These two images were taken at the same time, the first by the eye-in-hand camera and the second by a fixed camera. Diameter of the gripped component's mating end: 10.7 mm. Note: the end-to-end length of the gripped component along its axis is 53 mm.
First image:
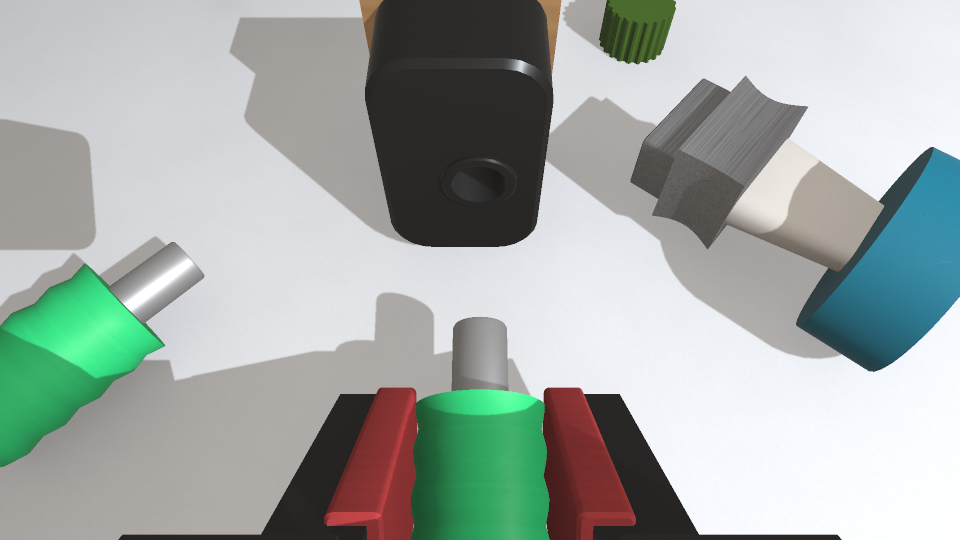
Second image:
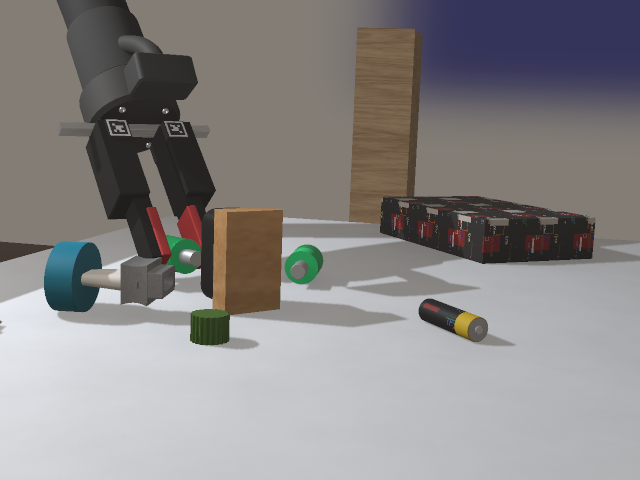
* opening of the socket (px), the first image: (479,185)
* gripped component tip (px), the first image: (479,327)
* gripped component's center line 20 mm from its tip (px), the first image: (479,428)
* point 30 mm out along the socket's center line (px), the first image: (478,310)
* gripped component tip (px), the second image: (196,259)
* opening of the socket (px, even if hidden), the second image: (218,255)
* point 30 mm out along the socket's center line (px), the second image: (197,248)
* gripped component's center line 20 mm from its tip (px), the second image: (183,255)
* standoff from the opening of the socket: 30.1 mm
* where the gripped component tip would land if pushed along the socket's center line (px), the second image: (218,266)
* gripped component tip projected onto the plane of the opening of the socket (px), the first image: (480,205)

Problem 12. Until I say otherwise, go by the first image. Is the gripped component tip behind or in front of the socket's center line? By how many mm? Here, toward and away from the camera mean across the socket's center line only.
7.0 mm behind

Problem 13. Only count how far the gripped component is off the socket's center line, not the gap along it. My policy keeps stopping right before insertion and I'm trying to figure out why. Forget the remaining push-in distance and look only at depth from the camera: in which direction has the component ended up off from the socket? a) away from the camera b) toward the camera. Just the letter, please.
a

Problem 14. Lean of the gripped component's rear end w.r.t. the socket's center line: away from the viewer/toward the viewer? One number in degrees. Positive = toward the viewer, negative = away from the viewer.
-3
